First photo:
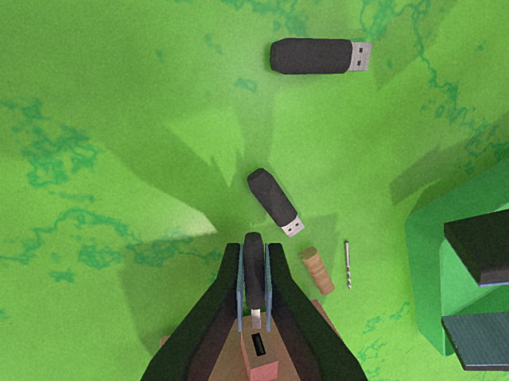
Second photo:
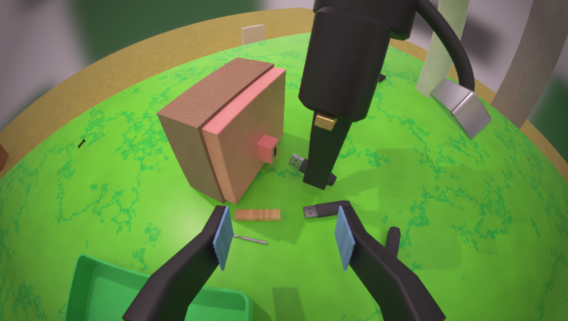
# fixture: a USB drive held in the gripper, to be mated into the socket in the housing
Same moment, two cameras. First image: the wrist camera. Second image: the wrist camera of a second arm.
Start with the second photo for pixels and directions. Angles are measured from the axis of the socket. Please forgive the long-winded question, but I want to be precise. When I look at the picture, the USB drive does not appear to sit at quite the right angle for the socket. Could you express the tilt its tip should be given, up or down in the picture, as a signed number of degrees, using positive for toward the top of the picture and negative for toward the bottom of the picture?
-8°
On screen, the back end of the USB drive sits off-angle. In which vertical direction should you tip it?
Up
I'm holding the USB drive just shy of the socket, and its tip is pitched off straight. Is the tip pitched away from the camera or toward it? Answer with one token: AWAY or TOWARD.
TOWARD
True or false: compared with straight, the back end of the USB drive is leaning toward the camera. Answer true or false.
false
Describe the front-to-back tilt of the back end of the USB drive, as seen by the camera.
Leaning away from the camera
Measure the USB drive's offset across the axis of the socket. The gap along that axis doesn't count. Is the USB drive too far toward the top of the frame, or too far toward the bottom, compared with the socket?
Too far toward the bottom
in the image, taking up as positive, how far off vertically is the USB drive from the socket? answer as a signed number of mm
-1.0 mm
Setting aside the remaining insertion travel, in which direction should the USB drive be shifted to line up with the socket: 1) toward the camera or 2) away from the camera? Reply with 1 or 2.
1
